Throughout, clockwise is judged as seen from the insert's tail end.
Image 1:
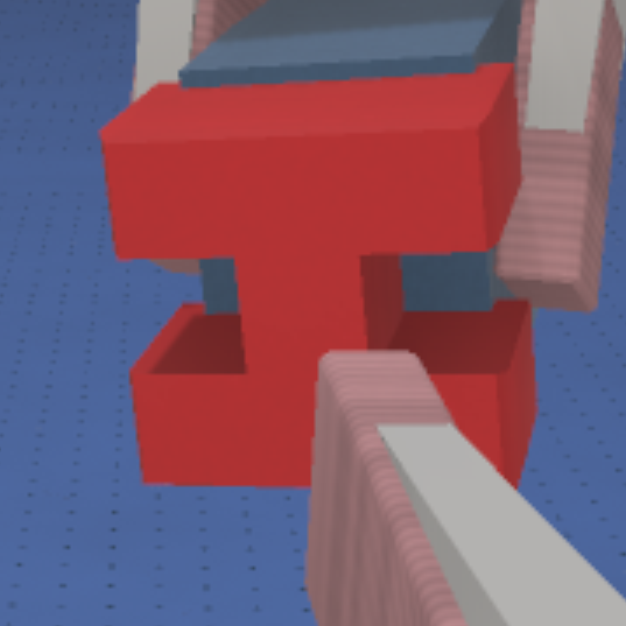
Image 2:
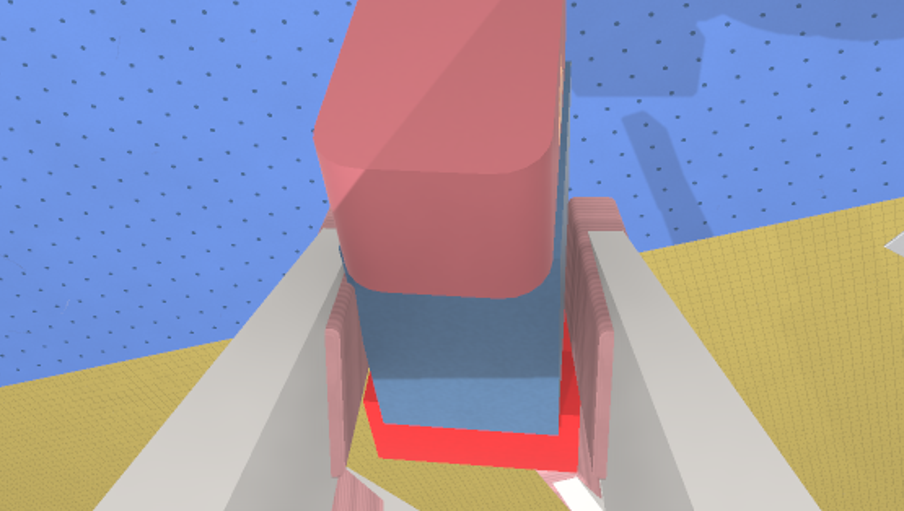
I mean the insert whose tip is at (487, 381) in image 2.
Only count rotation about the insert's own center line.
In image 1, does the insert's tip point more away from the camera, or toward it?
Toward
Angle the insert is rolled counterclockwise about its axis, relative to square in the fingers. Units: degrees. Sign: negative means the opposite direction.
-6
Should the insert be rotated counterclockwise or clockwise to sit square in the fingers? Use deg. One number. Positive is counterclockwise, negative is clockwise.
6
